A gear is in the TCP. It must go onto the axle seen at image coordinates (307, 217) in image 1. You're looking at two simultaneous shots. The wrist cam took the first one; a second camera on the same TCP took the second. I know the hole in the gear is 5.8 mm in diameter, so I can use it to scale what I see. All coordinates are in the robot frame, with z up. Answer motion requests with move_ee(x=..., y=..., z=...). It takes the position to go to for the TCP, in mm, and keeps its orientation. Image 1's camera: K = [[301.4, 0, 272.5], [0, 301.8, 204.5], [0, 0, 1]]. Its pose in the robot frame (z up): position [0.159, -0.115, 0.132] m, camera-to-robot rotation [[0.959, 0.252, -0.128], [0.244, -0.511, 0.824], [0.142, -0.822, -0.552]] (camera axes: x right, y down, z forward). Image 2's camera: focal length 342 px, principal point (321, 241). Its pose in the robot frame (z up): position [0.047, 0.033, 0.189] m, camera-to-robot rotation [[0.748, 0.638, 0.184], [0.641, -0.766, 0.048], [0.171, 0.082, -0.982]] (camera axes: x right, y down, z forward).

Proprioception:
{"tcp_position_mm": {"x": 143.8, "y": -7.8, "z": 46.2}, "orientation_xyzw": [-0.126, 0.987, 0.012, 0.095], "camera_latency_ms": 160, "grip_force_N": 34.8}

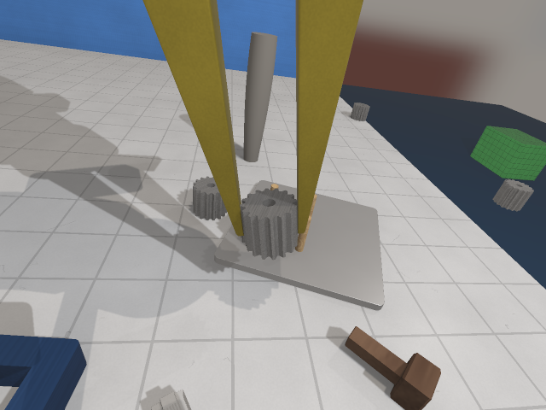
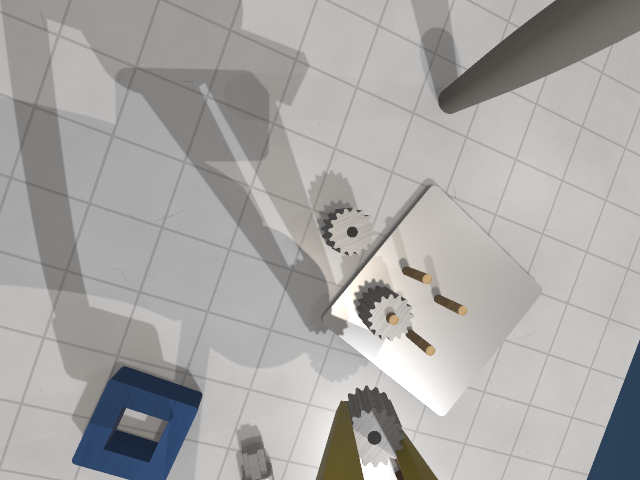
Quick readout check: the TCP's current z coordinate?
46.2 mm
